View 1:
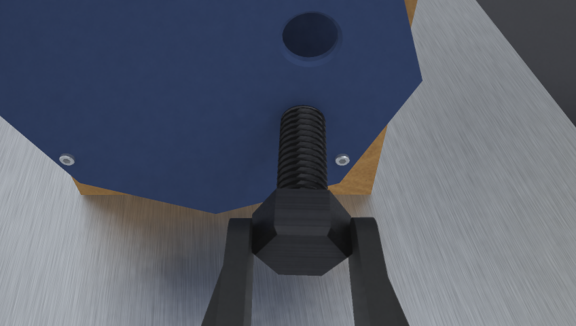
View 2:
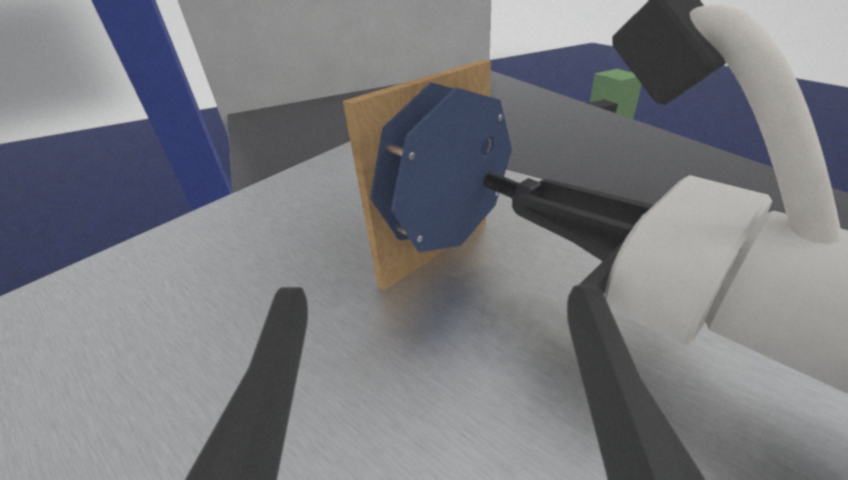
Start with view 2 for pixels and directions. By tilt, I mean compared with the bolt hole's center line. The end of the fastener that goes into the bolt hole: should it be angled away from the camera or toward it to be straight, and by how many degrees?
Toward the camera, 2°
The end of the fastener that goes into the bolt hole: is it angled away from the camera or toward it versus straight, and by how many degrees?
Away from the camera, 2°
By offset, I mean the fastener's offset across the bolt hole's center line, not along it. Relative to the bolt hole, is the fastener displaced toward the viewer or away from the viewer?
Away from the viewer
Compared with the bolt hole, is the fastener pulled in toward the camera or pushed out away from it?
Pushed out
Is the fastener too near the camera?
No
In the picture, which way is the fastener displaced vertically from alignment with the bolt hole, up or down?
Down
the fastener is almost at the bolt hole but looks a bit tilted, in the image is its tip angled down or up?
its tip is angled up.
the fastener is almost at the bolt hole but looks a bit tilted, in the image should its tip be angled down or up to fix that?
its tip should be angled down.
